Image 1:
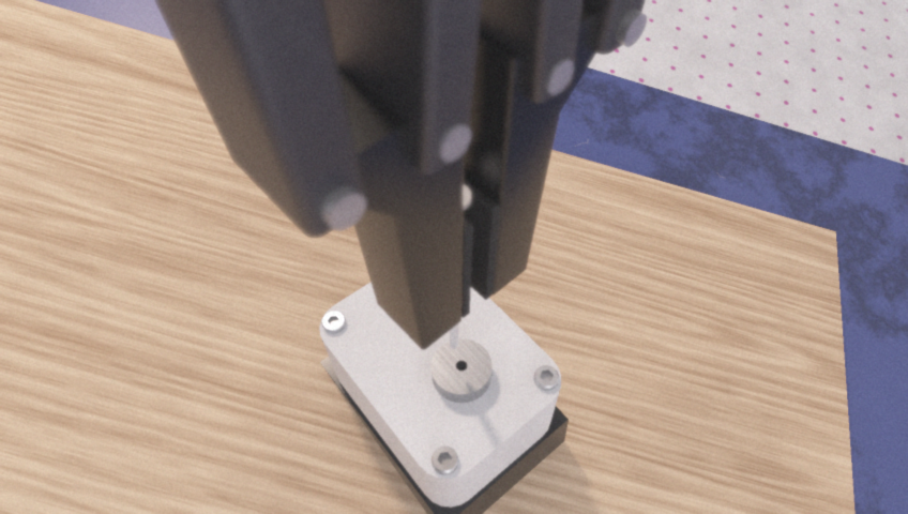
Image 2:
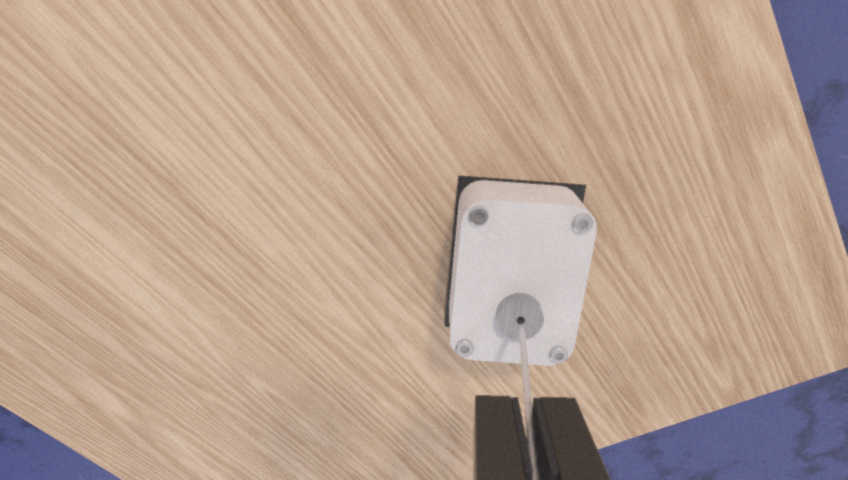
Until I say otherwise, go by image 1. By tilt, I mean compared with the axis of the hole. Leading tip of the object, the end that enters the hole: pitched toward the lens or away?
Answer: Away
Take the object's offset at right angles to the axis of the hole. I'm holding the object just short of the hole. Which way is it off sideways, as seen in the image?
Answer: Left.
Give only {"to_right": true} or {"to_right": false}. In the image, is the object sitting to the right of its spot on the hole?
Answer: {"to_right": false}
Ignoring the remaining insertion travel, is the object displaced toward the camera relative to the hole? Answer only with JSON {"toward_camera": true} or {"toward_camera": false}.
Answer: {"toward_camera": false}
